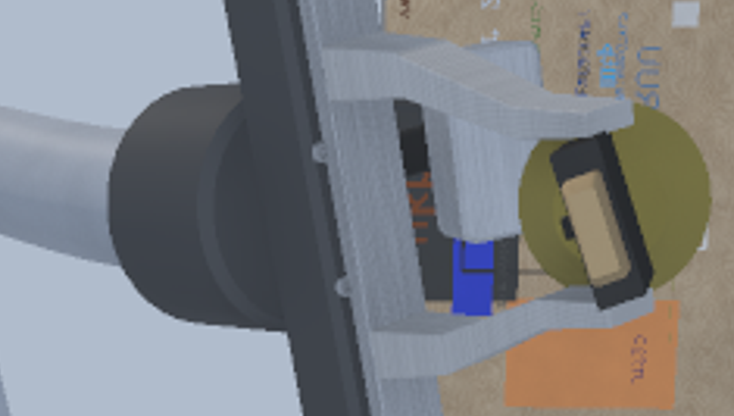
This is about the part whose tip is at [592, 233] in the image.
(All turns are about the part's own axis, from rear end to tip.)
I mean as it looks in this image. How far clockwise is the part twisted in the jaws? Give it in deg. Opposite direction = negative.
-11

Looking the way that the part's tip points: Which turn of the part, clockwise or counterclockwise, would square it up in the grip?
Counterclockwise

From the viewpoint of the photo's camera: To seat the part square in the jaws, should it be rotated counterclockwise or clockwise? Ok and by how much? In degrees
Clockwise, 11°

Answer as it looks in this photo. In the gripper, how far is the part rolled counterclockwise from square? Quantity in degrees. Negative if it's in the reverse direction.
+11
